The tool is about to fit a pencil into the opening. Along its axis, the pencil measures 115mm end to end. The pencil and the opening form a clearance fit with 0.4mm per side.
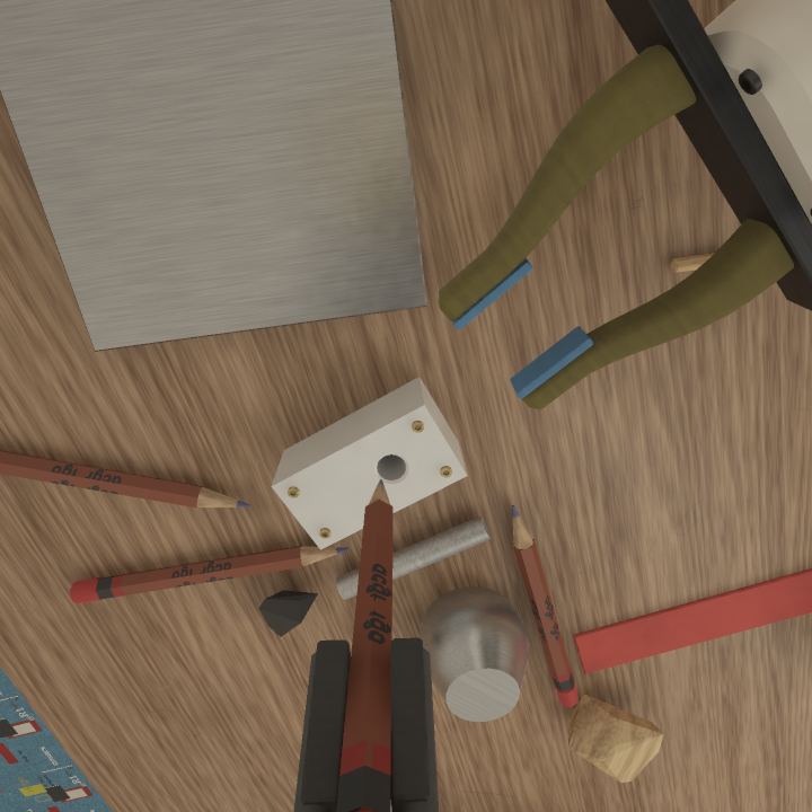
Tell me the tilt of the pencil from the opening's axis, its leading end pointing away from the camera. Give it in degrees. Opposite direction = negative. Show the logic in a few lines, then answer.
If it were straight, the pencil would be seen about 31° from end-on
It's seen about 30° from end-on
Its rear end leans 31 - 30 = 1° closer to the camera, so its leading end points farther from the camera
So: 1
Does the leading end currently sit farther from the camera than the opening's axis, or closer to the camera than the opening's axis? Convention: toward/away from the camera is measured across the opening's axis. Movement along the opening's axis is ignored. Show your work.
Leading end at [380, 480], opening at [391, 468]
Gap along the axis ≈ 10.9 mm
Pushed straight in, it lands at [381, 464]
Its miss has a component of 5.1 px closer to the camera
Scale that way ≈ 2.59 px/mm
Offset = 5.1 / 2.59 = 2.0 mm
So: Closer
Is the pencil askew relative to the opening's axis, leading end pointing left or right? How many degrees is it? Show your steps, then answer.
Leading end at [380, 480]
50 mm back along its center line: [375, 585]
If it were straight, that would be at [380, 588]
The difference has a component of 4.6 px left
At about 4.21 px/mm, that's 4.6 / 4.21 = 1.1 mm
Its rear end leans asin(1.1 / 50) = 1° that way, so its leading end points right
So: Right, 1°
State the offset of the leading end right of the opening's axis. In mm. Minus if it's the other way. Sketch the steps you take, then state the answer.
Leading end at [380, 480], opening at [391, 468]
Gap along the axis ≈ 10.9 mm
Pushed straight in, it lands at [381, 464]
Its miss has a component of 10.4 px left
Scale that way ≈ 2.96 px/mm
Offset = 10.4 / 2.96 = 3.5 mm
So: -3.5
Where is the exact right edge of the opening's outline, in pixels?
[406, 468]
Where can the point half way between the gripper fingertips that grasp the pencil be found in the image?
[372, 660]
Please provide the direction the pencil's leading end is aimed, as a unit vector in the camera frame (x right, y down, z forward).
[-0.02, -0.38, 0.93]
